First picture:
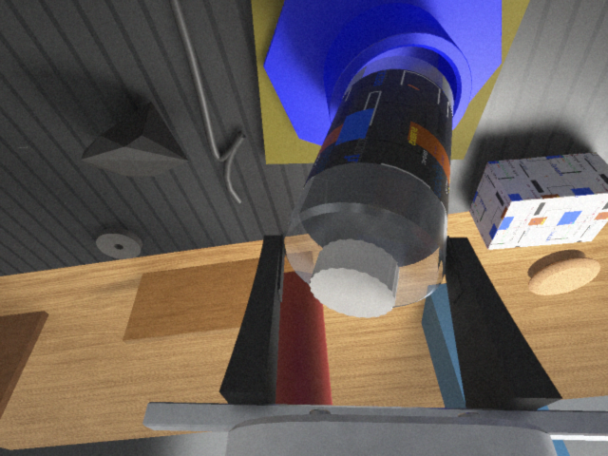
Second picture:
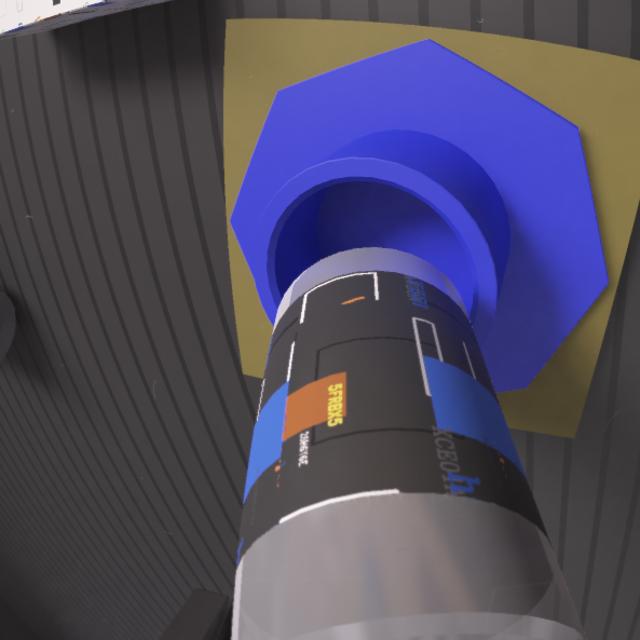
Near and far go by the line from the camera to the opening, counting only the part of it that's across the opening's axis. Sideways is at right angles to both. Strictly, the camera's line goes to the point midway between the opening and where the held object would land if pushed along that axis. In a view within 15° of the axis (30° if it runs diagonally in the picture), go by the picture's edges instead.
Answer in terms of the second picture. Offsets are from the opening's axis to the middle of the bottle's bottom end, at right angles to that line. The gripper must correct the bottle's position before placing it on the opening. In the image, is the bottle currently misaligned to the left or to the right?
To the right

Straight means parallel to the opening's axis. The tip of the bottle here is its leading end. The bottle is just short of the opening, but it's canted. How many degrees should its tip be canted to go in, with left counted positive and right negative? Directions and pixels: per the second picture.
-17°

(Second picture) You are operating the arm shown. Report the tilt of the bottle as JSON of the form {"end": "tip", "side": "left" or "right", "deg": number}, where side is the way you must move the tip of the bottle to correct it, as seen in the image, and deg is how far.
{"end": "tip", "side": "right", "deg": 17}

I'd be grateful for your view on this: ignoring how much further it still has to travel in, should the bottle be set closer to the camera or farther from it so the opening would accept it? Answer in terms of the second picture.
closer
